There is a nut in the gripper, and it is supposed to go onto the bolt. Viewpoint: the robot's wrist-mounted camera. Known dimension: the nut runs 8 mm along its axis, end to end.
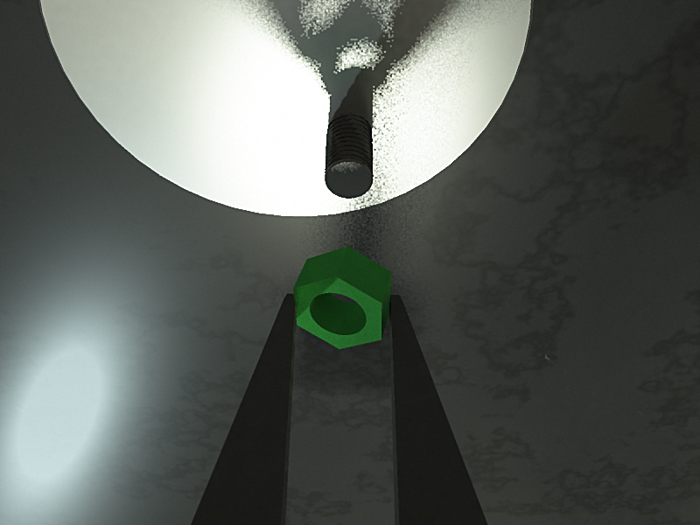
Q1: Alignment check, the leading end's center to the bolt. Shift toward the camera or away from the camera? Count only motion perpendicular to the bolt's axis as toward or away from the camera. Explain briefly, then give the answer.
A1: Leading end at (349, 282), bolt at (348, 180)
Gap along the axis ≈ 19.1 mm
Pushed straight on, it lands at (350, 216)
Its miss has a component of 36.5 px away from the camera
Scale that way ≈ 3.86 px/mm
Offset = 36.5 / 3.86 = 9.5 mm
=> Toward
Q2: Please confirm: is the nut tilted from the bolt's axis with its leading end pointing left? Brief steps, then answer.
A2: Leading end at (349, 282)
10 mm back along its center line: (335, 320)
If it were straight, that would be at (349, 323)
The difference has a component of 13.9 px left
At about 5.65 px/mm, that's 13.9 / 5.65 = 2.5 mm
Its rear end leans asin(2.5 / 10) = 14° that way, so its leading end points right
=> No
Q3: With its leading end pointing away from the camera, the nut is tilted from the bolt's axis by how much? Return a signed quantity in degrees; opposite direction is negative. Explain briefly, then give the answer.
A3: Leading end at (349, 282)
10 mm back along its center line: (335, 320)
If it were straight, that would be at (349, 323)
The difference has a component of 1.5 px toward the camera
At about 3.71 px/mm, that's 1.5 / 3.71 = 0.4 mm
Its rear end leans asin(0.4 / 10) = 2° that way, so its leading end points away from the camera
=> 2
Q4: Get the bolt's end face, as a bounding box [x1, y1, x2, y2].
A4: [324, 160, 372, 199]
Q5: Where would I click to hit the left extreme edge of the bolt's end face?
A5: (324, 180)
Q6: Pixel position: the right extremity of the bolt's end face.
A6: (373, 180)
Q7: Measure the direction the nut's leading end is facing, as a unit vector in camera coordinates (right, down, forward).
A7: [0.25, -0.64, 0.72]
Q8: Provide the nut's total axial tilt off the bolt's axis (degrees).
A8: 14°
